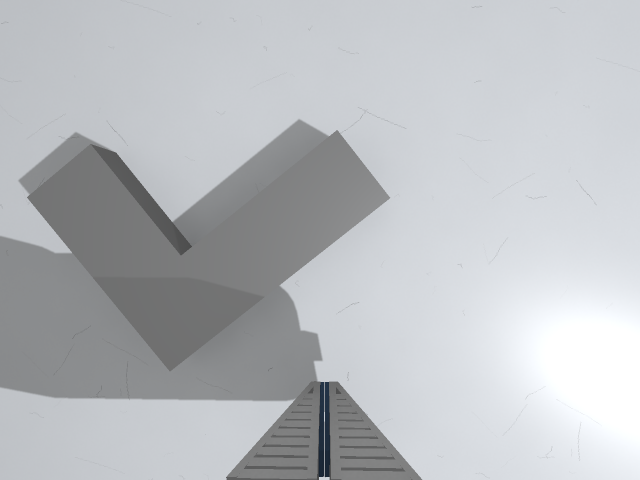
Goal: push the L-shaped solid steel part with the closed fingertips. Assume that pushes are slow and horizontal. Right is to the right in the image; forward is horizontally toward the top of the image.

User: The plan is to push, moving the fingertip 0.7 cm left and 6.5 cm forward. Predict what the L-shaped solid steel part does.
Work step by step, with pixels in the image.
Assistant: The push goes from (324, 393) to (305, 220).
In the image, it goes mostly up.
The center of mass is at (209, 243).
The push's line passes right of the center of mass.
Pushing up, right of the center of mass, turns it counterclockwise.
Answer: It slides, and turns counterclockwise by about 20° (seen from above).
